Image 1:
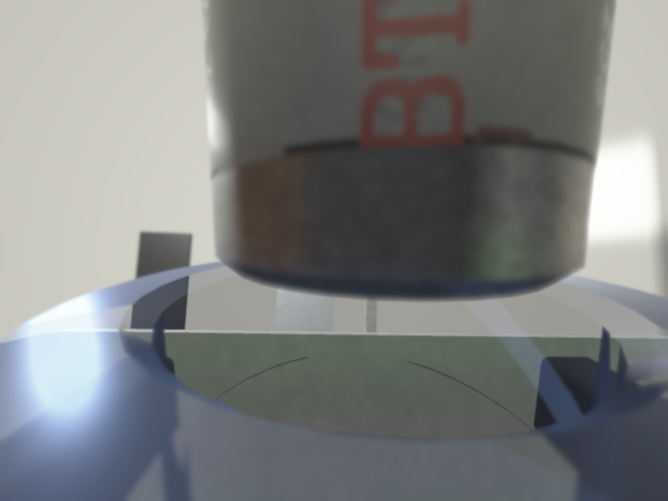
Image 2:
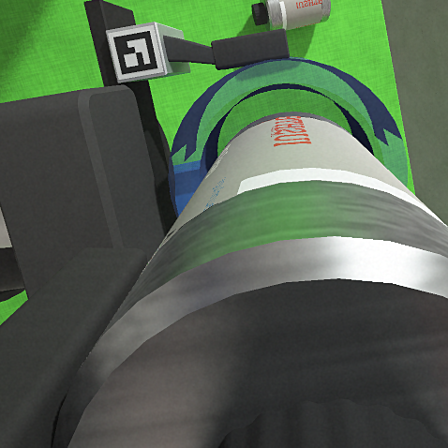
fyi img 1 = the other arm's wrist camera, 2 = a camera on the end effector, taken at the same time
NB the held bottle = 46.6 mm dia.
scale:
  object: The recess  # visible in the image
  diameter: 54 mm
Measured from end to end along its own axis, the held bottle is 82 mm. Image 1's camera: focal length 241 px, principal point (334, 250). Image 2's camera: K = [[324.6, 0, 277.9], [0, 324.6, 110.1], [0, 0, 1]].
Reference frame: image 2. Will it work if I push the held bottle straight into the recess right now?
Yes. It's lined up and straight, so push it straight in.

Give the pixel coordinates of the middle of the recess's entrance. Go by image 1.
(362, 278)

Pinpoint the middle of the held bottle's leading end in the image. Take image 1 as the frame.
(376, 259)

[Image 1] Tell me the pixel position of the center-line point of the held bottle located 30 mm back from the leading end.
(380, 59)

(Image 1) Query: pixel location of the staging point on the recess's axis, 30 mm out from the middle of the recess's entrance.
(365, 75)

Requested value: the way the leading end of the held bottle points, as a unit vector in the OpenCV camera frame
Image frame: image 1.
[0.00, 0.99, 0.11]

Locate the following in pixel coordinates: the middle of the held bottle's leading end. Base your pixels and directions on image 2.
(292, 189)

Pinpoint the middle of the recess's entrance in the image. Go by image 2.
(287, 179)

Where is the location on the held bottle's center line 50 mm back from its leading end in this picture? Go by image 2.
(307, 327)

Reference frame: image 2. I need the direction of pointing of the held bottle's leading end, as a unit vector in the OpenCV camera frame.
[0.00, -0.14, 0.99]

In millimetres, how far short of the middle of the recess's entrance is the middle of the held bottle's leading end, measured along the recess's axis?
2.8 mm

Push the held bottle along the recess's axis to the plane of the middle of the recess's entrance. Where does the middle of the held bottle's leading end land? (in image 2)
(292, 186)

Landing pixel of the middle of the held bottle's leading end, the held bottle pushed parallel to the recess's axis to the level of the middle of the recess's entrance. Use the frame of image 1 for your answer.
(375, 276)
